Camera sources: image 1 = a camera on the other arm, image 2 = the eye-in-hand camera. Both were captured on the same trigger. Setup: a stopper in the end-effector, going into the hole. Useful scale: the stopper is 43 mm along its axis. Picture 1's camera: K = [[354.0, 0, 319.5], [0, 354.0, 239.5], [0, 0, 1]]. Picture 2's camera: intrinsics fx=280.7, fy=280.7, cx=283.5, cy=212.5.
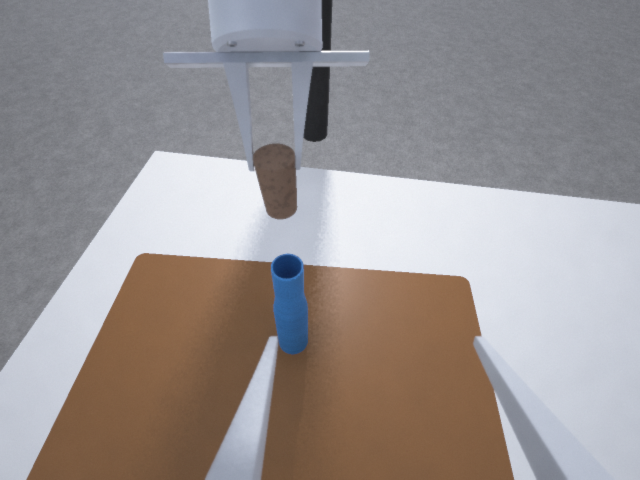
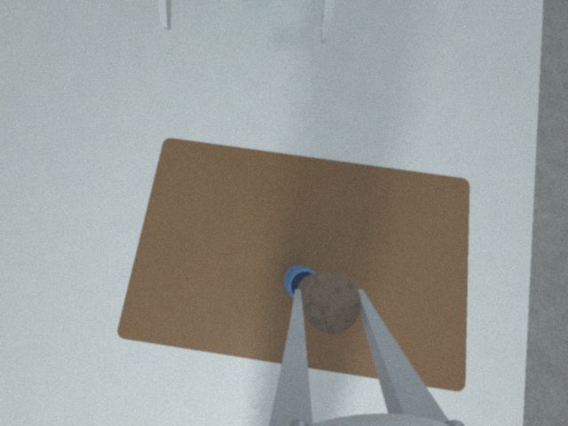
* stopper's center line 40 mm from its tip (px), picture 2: [330, 301]
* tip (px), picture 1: [281, 207]
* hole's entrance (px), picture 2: [305, 286]
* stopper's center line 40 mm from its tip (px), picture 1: [274, 161]
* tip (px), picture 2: [315, 293]
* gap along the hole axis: 72 mm
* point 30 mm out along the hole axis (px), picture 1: [285, 244]
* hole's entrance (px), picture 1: [287, 266]
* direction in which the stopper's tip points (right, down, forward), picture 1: [0.02, 0.62, 0.78]
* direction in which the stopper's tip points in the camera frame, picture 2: [-0.04, 0.19, 0.98]
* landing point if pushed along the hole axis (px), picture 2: [306, 285]
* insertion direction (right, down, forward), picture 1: [-0.02, 0.63, 0.78]
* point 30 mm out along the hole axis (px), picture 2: [308, 289]
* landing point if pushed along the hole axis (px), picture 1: [286, 267]
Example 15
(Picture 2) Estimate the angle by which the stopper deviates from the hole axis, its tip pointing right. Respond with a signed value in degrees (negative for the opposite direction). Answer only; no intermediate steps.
-3
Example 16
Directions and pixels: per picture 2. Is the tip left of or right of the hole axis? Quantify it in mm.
0 mm
